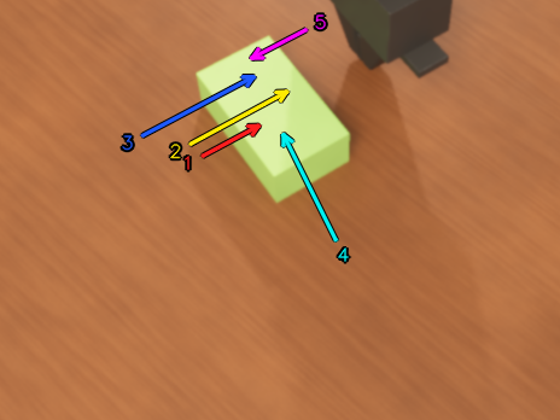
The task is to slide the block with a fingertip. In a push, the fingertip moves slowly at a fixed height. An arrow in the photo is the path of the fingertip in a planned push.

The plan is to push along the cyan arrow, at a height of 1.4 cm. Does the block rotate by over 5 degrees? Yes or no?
No
